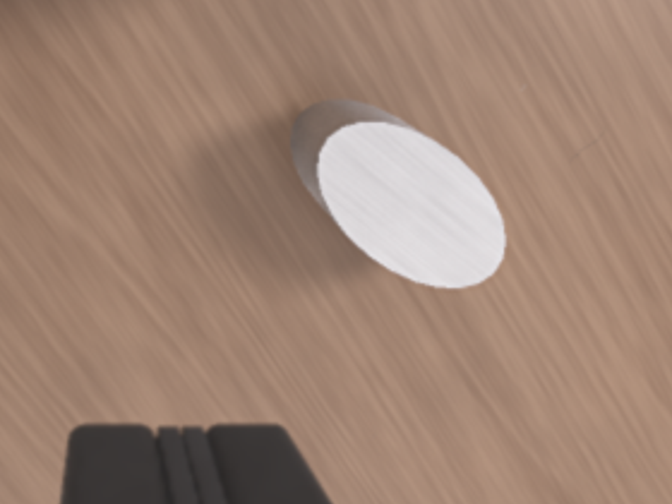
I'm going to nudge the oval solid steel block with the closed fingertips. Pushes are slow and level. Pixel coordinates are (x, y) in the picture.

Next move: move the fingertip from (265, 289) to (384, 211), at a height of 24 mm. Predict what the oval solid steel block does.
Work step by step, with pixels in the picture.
In the picture, it goes mostly right.
The center of mass is at (393, 190). Projected to the push's height, it's at (403, 199).
The push's line passes through the center of mass.
Pushing right, through the center of mass, slides it with almost no turn.
Answer: It slides along with almost no turn.
